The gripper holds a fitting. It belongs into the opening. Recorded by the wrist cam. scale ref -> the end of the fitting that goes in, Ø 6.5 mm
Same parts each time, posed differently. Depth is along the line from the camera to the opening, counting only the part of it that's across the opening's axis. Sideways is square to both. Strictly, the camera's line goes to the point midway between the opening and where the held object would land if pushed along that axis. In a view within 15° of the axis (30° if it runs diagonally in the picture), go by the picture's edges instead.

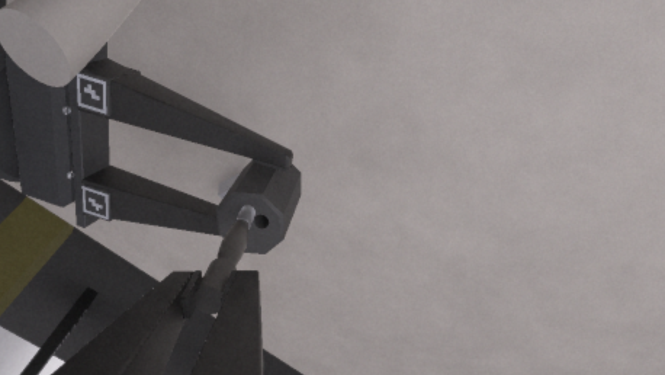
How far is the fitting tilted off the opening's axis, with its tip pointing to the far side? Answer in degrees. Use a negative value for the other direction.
10
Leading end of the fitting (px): (248, 212)

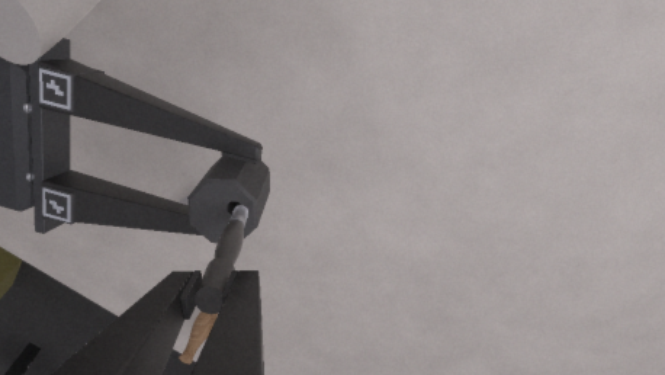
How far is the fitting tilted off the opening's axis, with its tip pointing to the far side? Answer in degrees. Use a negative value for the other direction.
3
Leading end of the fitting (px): (241, 212)

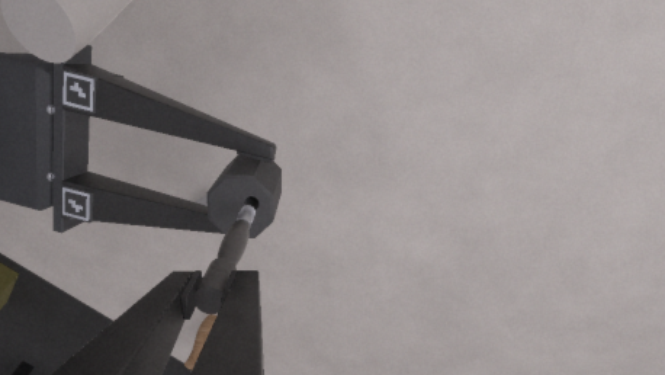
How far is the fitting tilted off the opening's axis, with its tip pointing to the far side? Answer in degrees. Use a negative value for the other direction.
0
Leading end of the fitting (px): (248, 212)

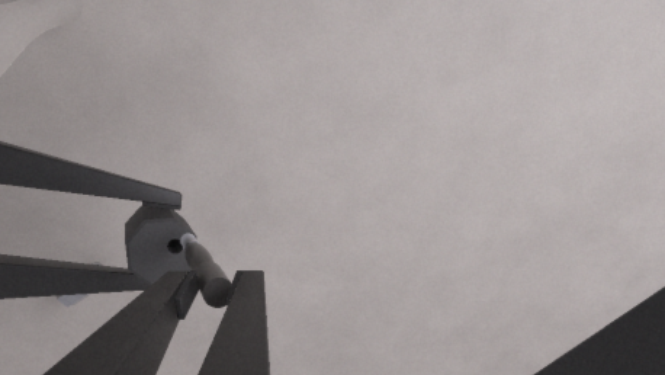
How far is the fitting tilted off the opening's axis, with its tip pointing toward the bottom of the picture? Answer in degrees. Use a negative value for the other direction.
0
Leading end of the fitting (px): (188, 240)

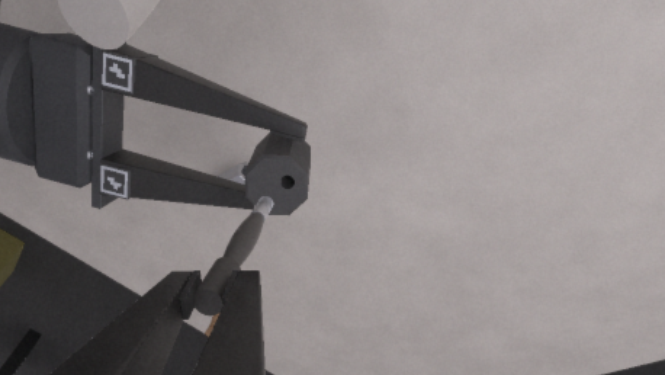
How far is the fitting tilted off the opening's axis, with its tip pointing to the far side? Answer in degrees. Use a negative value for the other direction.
-2
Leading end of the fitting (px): (266, 202)

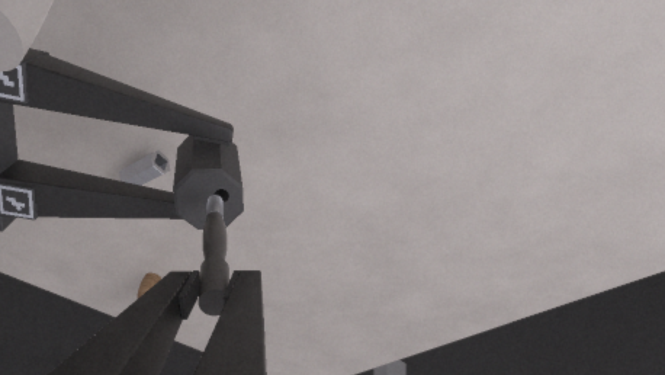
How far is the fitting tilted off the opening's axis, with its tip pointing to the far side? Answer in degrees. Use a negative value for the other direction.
6
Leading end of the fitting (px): (215, 201)

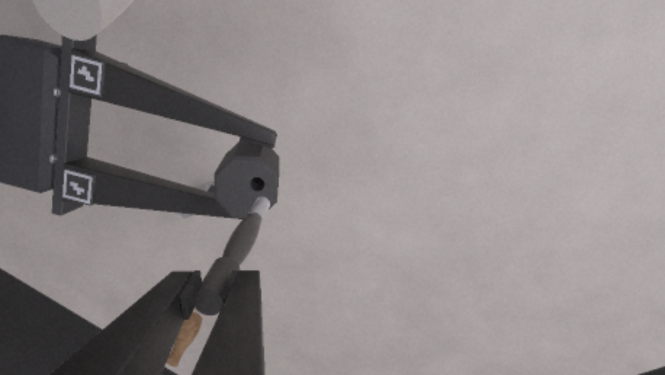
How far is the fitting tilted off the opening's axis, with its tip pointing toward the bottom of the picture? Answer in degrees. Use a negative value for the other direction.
-5
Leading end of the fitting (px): (262, 203)

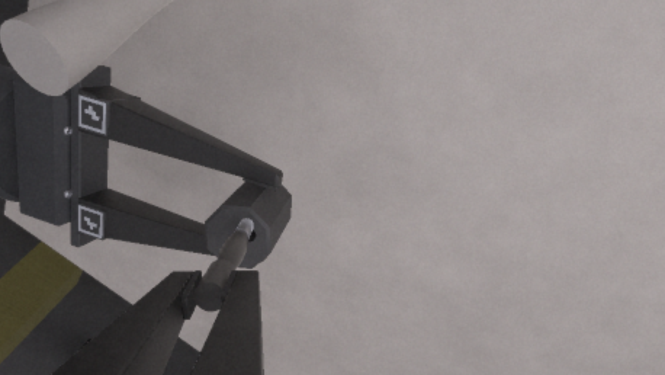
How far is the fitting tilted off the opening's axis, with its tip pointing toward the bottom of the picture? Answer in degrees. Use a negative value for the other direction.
6
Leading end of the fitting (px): (246, 225)
